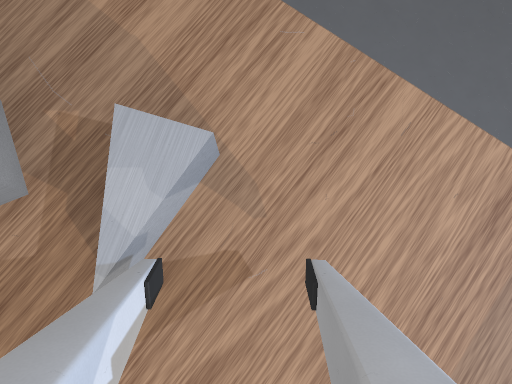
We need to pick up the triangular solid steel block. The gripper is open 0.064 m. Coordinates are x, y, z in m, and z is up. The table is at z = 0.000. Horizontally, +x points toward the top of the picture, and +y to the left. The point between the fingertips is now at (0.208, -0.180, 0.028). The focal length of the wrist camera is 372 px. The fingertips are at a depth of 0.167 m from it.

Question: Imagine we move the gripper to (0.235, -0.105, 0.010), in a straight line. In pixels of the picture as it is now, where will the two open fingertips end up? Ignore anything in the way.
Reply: (29, 217) and (153, 218)

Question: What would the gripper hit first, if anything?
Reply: The triangular solid steel block
